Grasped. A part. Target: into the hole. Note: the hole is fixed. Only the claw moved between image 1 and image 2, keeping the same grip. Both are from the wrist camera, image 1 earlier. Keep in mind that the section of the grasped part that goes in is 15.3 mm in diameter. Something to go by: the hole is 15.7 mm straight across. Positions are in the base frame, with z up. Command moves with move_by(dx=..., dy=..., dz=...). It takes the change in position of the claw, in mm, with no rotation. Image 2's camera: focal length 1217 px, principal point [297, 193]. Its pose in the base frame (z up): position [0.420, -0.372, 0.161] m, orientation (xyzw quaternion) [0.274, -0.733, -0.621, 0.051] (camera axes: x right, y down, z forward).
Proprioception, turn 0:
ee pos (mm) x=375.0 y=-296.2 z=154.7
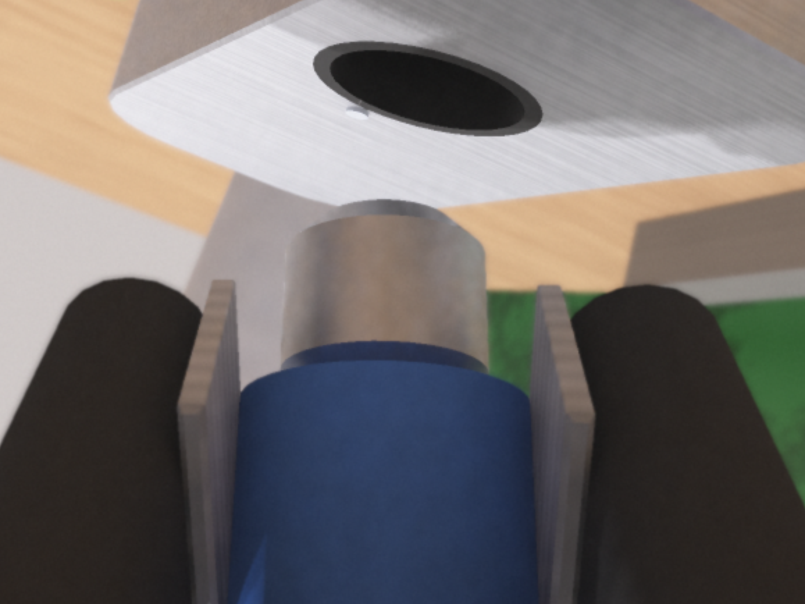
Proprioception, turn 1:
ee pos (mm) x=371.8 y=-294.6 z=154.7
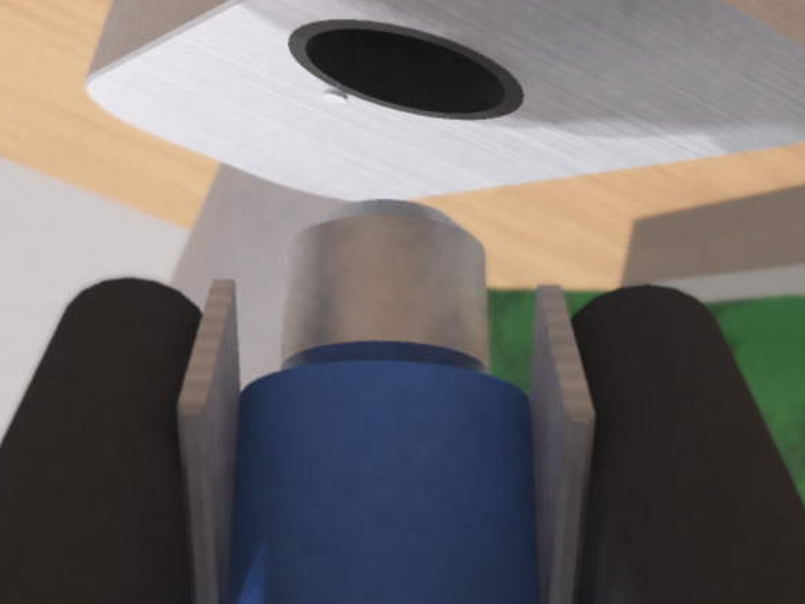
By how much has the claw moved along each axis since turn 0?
x=-3.2 y=1.6 z=0.0
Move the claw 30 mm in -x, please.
move_by(dx=-30.0, dy=0.0, dz=0.0)
